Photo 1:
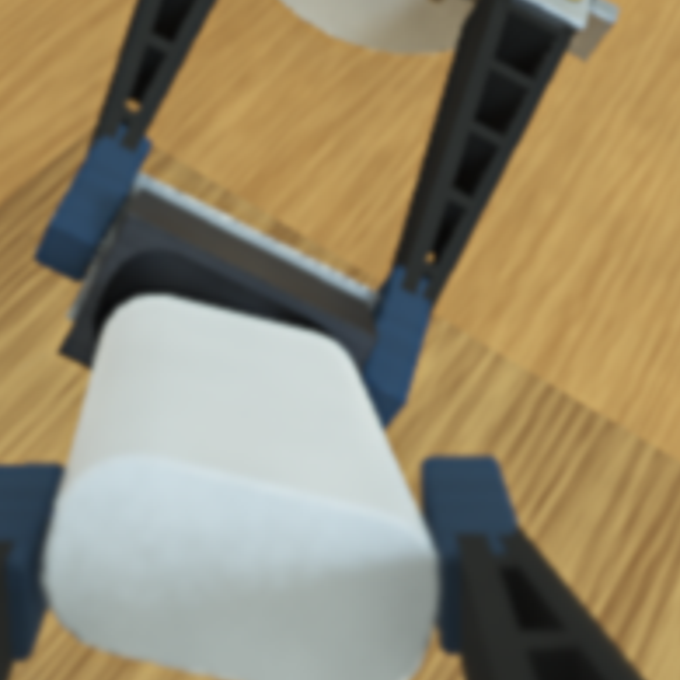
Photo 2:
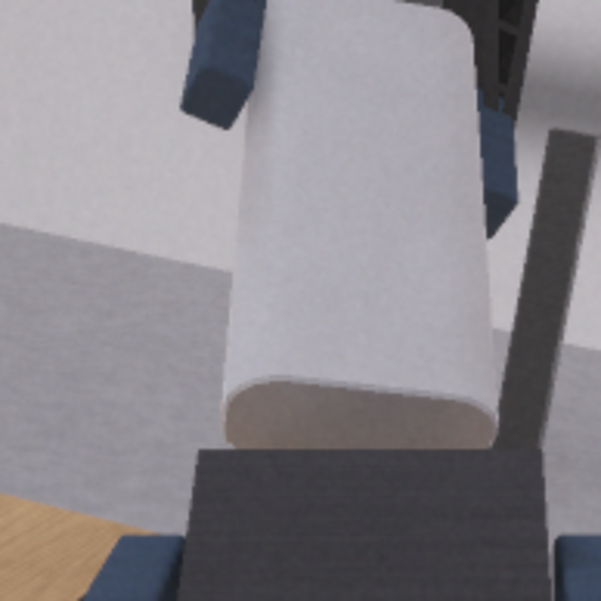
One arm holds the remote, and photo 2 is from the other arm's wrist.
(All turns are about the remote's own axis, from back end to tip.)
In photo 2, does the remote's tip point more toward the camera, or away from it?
toward
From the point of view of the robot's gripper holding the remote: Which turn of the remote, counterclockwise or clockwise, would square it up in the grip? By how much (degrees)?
counterclockwise, 16°
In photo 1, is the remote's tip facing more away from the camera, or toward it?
away
